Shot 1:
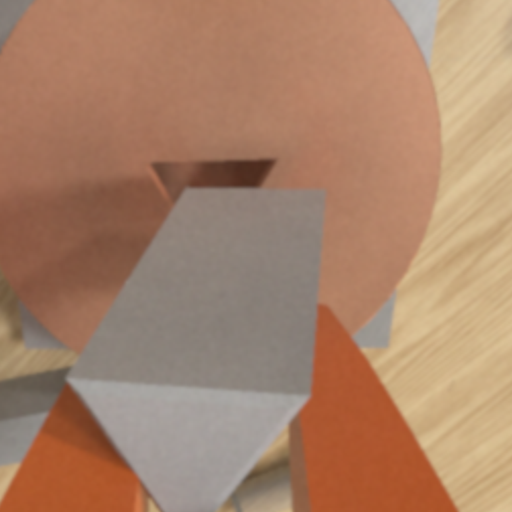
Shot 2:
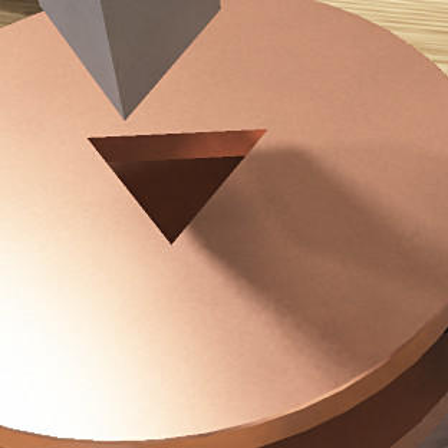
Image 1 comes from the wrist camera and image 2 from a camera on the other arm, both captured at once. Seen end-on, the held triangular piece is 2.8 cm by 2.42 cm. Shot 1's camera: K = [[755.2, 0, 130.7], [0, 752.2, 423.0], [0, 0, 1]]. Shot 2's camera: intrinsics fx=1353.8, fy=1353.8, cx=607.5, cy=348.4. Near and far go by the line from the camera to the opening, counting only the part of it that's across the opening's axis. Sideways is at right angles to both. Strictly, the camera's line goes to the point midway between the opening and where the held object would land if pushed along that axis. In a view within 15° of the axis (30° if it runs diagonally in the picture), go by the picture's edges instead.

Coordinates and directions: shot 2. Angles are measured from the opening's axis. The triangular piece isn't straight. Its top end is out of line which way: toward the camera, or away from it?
toward
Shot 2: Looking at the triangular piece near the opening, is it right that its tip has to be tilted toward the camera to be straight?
Yes
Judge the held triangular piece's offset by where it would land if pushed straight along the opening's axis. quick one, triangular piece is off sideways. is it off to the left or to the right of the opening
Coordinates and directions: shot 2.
to the left
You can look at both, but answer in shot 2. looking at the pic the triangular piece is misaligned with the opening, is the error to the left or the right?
to the left
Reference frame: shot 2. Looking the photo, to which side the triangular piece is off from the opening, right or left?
Left
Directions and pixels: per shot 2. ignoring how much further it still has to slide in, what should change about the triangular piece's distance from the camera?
make it closer
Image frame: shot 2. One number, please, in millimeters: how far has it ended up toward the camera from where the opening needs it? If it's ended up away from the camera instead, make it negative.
-8.9 mm
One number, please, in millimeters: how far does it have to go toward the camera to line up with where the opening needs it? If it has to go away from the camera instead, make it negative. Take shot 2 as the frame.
+8.9 mm
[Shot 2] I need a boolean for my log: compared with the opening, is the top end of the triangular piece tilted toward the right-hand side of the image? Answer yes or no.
yes
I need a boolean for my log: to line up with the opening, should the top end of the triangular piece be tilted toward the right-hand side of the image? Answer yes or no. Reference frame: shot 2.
no
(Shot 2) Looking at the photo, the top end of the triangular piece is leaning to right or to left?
right
